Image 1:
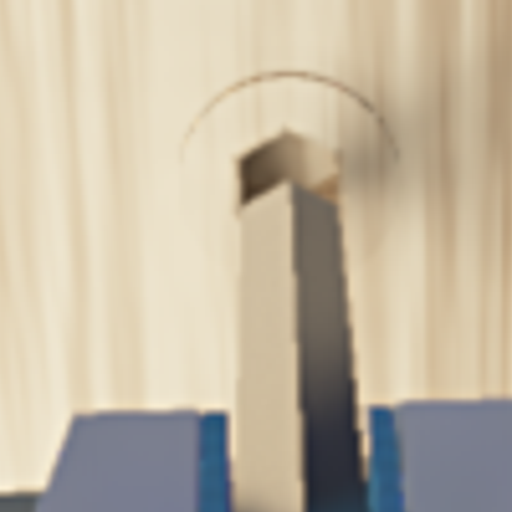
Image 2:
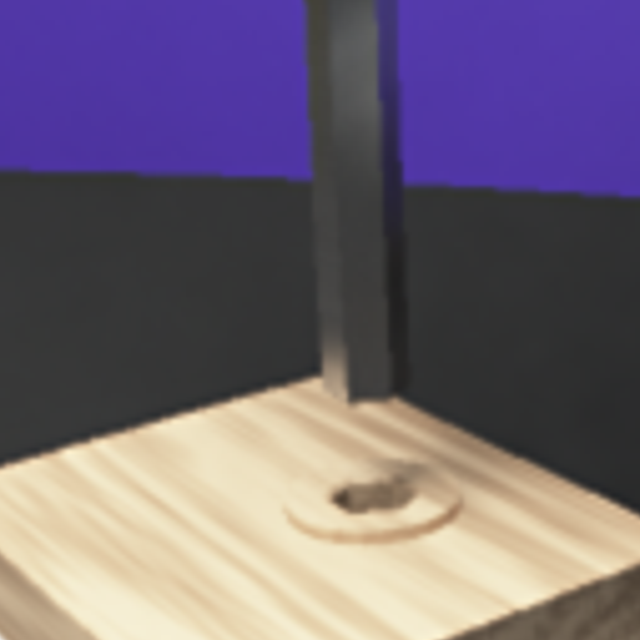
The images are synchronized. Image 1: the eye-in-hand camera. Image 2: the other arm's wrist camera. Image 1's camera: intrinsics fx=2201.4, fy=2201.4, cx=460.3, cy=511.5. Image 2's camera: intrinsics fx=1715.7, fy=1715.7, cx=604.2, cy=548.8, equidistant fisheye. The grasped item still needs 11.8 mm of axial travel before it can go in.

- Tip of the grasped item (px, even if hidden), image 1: (291, 232)
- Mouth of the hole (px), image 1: (289, 186)
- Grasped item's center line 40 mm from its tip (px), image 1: (299, 438)
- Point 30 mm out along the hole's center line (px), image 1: (294, 314)
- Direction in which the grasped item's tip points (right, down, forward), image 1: [-0.08, -0.45, 0.89]
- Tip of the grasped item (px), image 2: (367, 392)
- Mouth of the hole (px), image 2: (372, 493)
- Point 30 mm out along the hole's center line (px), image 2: (359, 227)
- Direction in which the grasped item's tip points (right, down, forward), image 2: [0.00, 0.90, 0.44]
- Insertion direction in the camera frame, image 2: [0.00, 0.90, 0.44]
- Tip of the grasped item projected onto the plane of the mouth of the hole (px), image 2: (372, 493)
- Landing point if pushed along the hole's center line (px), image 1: (289, 186)
